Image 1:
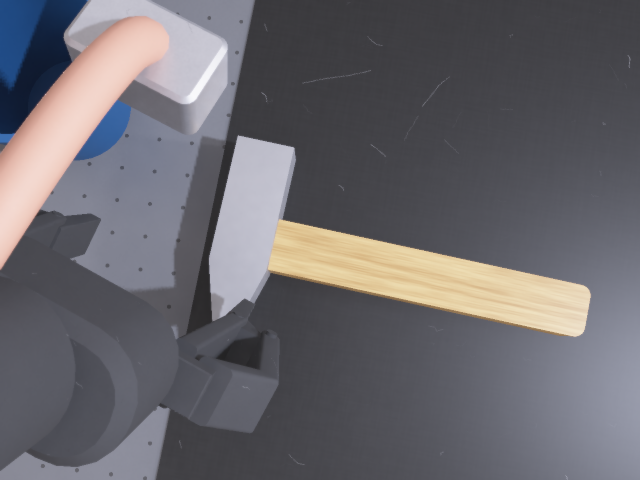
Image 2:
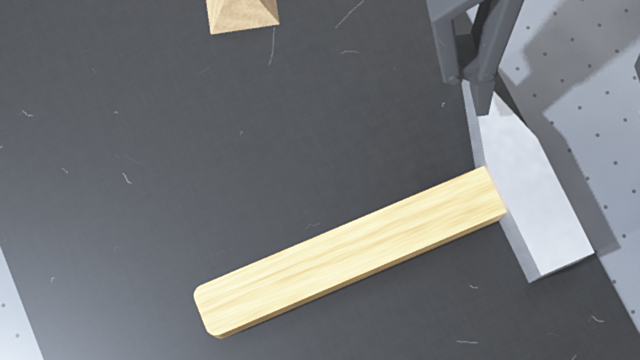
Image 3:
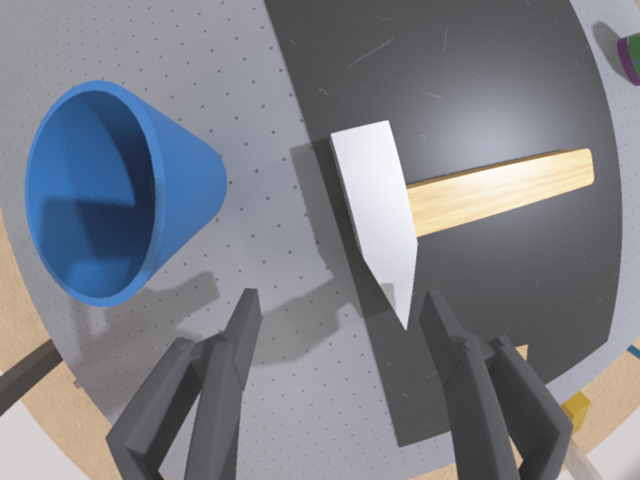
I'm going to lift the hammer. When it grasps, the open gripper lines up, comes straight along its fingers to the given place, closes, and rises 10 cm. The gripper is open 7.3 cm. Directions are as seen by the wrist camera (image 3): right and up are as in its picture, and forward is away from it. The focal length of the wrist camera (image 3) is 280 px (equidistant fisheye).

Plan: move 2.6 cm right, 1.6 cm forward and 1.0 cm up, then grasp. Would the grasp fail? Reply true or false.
true
